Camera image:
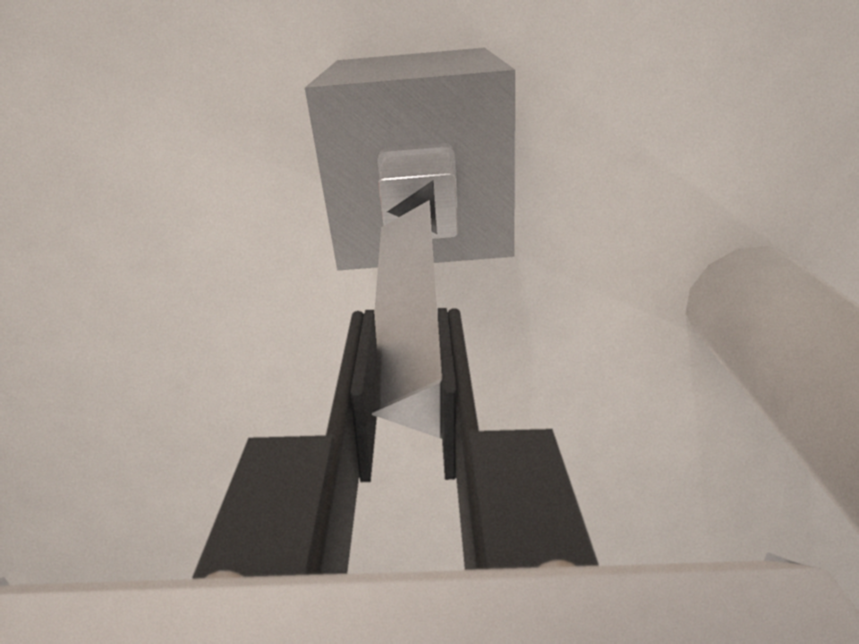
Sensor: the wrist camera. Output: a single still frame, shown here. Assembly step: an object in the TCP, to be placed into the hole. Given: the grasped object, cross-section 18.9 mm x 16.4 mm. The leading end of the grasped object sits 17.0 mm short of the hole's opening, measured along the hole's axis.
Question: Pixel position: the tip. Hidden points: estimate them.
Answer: (413, 225)

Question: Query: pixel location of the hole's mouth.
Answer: (419, 209)

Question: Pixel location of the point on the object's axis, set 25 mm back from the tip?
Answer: (414, 265)

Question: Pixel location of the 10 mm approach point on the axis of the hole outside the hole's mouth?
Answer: (419, 218)

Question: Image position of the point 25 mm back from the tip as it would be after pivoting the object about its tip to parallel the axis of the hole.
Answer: (413, 256)

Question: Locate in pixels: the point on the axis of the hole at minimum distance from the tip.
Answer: (419, 225)

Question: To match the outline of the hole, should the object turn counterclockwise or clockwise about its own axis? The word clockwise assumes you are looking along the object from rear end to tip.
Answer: Counterclockwise

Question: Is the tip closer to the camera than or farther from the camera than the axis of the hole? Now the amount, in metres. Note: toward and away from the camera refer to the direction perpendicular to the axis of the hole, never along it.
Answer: 0.000 m

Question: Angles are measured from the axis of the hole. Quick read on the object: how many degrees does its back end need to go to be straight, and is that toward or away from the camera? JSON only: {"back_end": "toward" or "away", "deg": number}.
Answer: {"back_end": "toward", "deg": 7}

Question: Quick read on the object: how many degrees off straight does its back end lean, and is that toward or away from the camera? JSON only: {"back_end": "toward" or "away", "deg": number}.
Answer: {"back_end": "away", "deg": 7}

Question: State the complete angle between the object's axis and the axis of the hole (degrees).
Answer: 7
